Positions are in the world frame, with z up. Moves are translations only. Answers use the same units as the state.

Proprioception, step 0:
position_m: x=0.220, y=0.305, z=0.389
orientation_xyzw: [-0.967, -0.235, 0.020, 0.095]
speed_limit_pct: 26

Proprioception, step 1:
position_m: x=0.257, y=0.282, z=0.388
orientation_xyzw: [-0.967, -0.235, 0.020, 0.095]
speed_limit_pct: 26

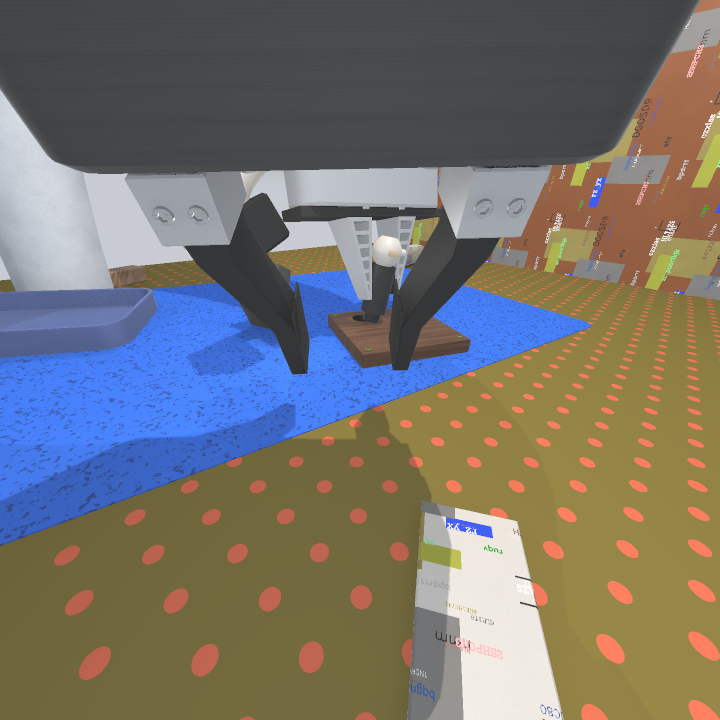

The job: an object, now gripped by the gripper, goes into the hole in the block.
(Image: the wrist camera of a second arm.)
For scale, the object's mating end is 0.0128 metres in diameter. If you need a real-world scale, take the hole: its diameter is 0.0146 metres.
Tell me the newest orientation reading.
[-0.967, -0.235, 0.020, 0.095]

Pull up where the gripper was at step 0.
x=0.220, y=0.305, z=0.389

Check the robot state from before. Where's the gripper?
x=0.257, y=0.282, z=0.388
